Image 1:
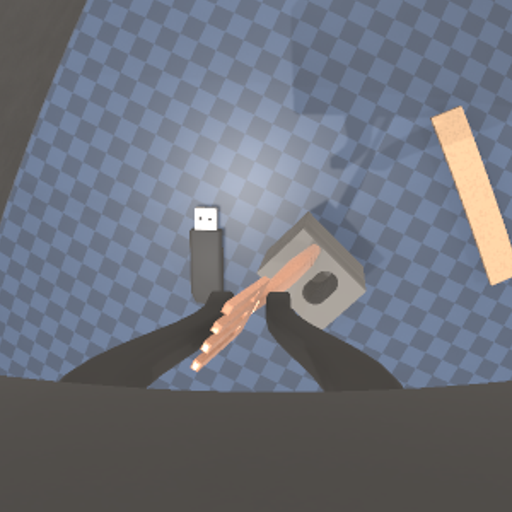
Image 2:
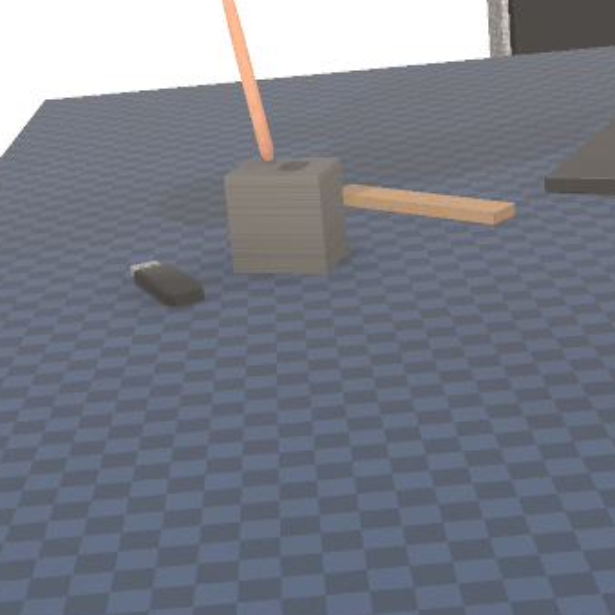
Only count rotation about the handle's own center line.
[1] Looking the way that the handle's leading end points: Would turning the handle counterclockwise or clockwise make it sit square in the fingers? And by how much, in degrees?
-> 29 degrees counterclockwise
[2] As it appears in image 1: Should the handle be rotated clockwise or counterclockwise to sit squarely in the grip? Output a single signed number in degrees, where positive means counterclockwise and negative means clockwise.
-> 29
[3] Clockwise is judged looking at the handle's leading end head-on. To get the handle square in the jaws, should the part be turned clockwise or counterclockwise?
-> clockwise
